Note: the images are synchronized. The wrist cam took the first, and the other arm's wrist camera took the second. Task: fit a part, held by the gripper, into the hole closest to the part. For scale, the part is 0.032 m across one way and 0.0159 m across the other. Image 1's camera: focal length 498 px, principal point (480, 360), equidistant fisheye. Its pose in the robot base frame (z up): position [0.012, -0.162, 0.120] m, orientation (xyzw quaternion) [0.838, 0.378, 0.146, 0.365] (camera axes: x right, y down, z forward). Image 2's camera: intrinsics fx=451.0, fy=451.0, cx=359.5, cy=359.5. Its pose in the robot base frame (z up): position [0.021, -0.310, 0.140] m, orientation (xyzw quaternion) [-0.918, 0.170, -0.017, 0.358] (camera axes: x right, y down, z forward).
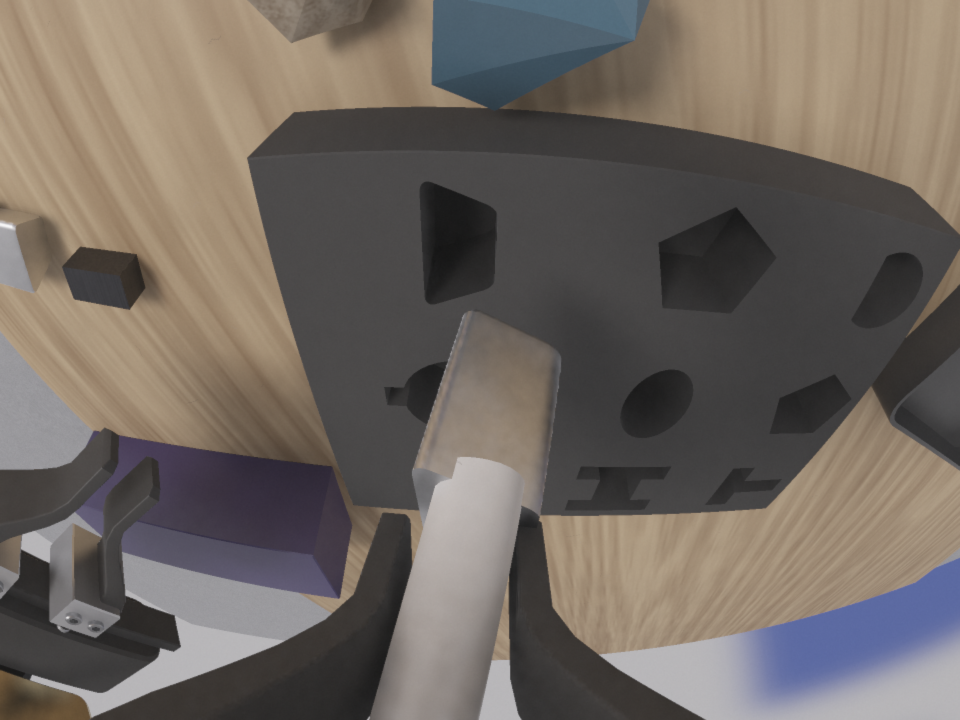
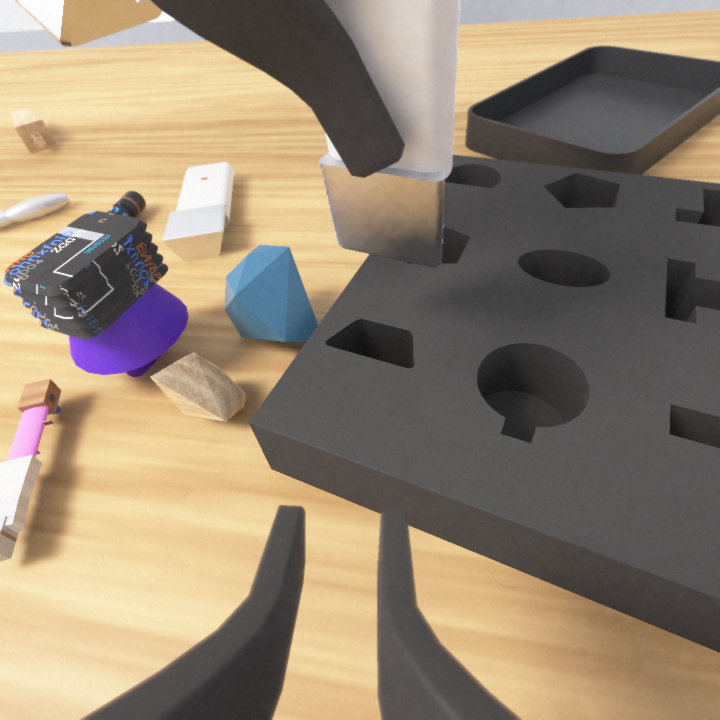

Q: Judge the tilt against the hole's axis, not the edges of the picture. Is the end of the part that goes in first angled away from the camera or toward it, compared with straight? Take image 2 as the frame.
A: away
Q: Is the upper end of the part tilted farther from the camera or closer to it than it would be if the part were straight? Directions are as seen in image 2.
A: closer
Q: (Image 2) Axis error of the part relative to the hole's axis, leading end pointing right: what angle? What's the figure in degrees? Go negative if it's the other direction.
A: 2
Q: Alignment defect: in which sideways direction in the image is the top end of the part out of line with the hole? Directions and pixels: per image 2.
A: Left
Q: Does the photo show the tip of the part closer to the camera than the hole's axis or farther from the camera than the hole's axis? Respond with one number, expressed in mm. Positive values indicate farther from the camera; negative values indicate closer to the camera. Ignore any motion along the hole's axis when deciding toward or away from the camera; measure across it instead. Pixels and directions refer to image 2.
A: 8.1
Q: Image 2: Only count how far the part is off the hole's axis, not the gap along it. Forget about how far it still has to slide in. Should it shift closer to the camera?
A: Yes
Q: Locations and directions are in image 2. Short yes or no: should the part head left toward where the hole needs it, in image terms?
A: Yes
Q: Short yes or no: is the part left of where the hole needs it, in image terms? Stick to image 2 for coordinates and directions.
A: No
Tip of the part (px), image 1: (510, 380)
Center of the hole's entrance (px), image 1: (458, 248)
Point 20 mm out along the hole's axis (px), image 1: (452, 308)
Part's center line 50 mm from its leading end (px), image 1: (440, 683)
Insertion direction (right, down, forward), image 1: [0.03, -0.72, 0.69]
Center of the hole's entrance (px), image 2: (375, 340)
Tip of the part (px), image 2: (396, 239)
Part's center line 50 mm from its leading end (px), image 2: (380, 54)
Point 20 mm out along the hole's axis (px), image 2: (371, 294)
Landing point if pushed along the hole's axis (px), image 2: (398, 322)
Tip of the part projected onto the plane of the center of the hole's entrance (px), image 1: (508, 266)
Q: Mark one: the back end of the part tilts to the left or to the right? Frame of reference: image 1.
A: left
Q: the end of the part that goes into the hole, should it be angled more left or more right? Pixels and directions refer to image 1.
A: left
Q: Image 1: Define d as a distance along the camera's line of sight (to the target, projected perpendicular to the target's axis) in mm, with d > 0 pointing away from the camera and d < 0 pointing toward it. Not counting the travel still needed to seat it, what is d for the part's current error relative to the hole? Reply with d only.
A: 4.0
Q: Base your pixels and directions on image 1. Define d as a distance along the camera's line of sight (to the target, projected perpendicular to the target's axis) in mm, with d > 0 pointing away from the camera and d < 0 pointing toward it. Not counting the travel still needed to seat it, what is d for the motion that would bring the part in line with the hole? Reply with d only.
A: -4.0
